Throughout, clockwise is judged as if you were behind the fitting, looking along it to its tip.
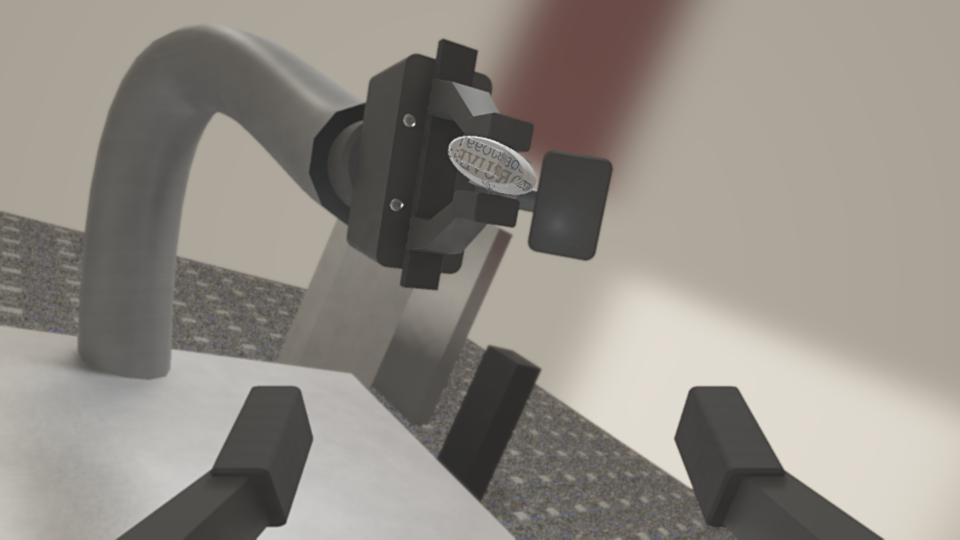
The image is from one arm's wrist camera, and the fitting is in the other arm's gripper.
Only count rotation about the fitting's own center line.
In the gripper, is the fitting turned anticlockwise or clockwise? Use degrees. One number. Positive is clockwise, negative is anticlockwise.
-13

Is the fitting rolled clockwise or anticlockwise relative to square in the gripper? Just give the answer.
anticlockwise
